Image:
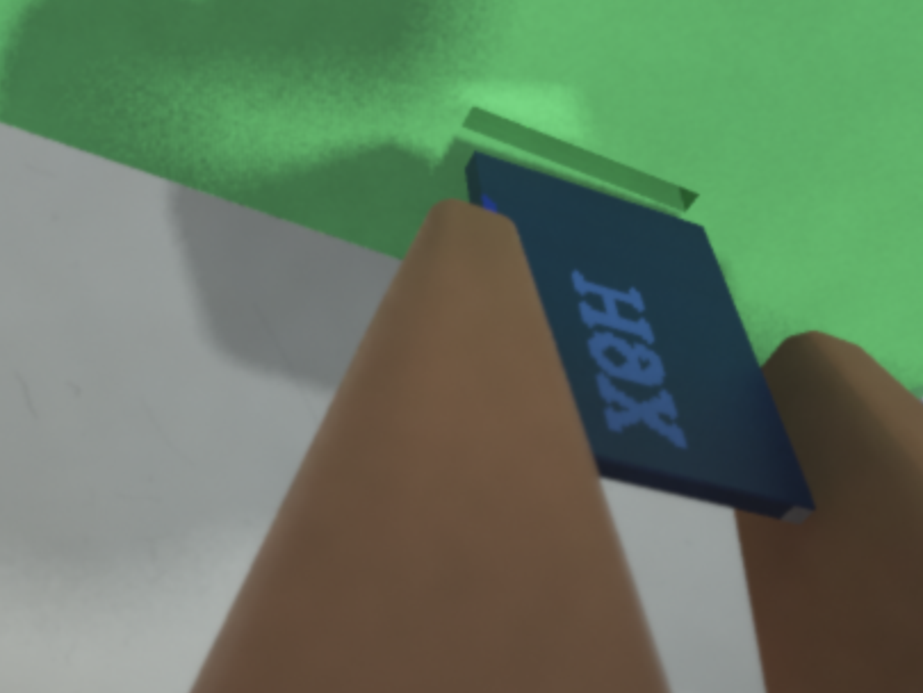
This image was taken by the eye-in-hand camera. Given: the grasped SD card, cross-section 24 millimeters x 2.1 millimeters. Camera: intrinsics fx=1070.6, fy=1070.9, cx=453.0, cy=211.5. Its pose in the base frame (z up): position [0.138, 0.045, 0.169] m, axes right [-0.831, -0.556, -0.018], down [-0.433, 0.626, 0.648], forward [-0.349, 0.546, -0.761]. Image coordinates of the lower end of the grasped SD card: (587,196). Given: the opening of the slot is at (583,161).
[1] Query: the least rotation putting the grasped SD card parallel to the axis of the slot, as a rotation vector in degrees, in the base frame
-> [-4, 4, 0]

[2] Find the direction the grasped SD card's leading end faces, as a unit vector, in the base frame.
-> [0.07, 0.07, -1.00]

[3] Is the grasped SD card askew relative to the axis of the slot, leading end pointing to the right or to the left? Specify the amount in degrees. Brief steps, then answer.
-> Leading end at (587,196)
30 mm back along its center line: (662,461)
If it were straight, that would be at (620,468)
The difference has a component of 42.1 px to the right
At about 14.42 px/mm, that's 42.1 / 14.42 = 2.9 mm
Its rear end leans asin(2.9 / 30) = 6° that way, so its leading end points to the left
So: Left, 6°

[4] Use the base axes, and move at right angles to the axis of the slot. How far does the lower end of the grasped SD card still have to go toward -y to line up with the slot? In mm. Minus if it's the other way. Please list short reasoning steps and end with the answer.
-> Move to the right ≈ 0.0 mm, along [-0.72, -0.69, 0.00]
Move further from the camera ≈ 0.0 mm, along [-0.69, 0.72, 0.00]
y: 0.0 × -0.69 + 0.0 × 0.72 = 0.0 mm
So: 0.0

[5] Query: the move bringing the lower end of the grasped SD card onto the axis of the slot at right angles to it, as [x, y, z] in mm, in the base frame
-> [0.0, 0.0, 0.0]

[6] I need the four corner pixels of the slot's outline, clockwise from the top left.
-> (473,105), (700,194), (685,212), (461,126)

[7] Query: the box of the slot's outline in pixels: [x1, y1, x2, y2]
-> [461, 105, 700, 212]

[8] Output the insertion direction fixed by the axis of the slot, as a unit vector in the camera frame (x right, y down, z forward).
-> [0.02, -0.65, 0.76]

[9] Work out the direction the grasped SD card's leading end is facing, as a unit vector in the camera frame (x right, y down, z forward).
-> [-0.08, -0.63, 0.77]

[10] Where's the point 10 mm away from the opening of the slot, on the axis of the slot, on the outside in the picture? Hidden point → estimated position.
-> (591,230)

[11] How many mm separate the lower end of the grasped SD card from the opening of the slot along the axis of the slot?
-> 5.3 mm

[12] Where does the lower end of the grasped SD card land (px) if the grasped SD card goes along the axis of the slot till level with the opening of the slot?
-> (583,161)
